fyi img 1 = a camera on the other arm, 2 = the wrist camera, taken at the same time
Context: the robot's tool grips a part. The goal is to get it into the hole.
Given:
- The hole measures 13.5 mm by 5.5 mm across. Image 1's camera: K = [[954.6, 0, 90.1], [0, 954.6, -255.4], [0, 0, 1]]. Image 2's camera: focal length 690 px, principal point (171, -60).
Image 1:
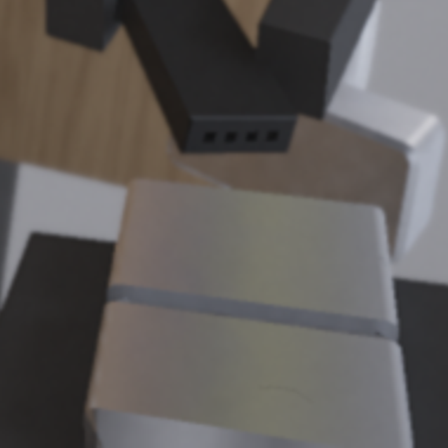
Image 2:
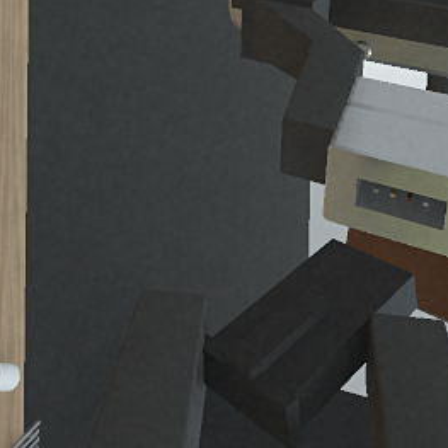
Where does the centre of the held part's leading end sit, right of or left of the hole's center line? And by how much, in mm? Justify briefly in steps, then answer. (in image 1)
Tip at (241, 136), hole at (250, 251)
Gap along the axis ≈ 14.2 mm
Pushed straight in, it lands at (235, 244)
Its miss has a component of 15.3 px left
Scale that way ≈ 10.73 px/mm
Offset = 15.3 / 10.73 = 1.4 mm
Final answer: left, 1.4 mm

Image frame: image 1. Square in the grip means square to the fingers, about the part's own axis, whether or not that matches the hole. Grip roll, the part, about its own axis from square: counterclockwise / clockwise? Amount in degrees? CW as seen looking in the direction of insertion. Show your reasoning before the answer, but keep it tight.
Across its tip, its midline runs from (186, 137) to (294, 136)
Square in the fingers, that would run from (184, 146) to (296, 127)
So it's rolled about 10° counterclockwise
Final answer: counterclockwise, 10°

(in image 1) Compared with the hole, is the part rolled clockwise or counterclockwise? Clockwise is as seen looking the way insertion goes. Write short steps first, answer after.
Across its tip, its midline runs from (186, 137) to (294, 136)
Matched to the hole, that would run from (184, 148) to (296, 125)
So it's rolled about 13° counterclockwise
Final answer: counterclockwise

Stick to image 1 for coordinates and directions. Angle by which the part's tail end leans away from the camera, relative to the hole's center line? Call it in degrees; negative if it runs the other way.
1

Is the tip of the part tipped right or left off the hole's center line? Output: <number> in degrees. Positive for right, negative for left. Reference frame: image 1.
24
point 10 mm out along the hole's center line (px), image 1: (253, 171)
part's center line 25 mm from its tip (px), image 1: (170, 6)
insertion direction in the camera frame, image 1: [-0.18, 0.34, -0.92]
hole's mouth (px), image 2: (399, 203)
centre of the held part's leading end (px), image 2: (374, 270)
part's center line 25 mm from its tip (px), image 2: (253, 382)
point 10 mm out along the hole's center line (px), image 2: (389, 248)
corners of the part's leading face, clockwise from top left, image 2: (334, 237), (415, 273), (418, 306), (337, 267)
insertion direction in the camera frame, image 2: [0.42, -0.32, 0.85]
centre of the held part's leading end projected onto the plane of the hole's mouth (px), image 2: (389, 204)

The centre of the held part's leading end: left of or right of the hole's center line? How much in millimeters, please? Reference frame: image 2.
left, 1.4 mm

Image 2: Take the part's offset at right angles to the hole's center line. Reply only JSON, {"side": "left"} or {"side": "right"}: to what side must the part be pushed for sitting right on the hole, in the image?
{"side": "right"}
